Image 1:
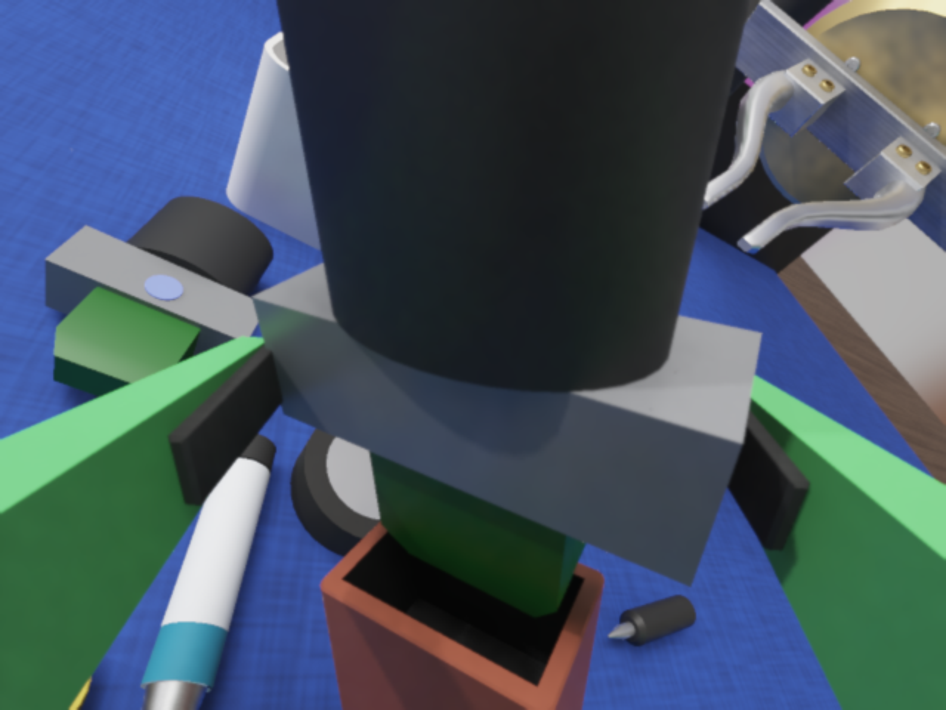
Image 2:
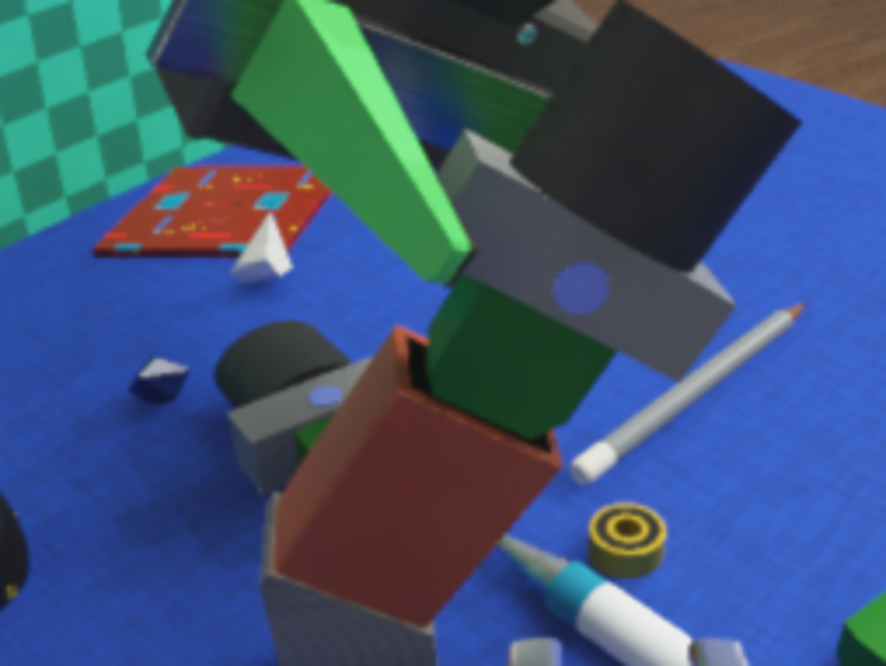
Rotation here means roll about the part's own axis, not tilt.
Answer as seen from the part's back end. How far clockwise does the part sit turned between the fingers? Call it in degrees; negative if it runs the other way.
26
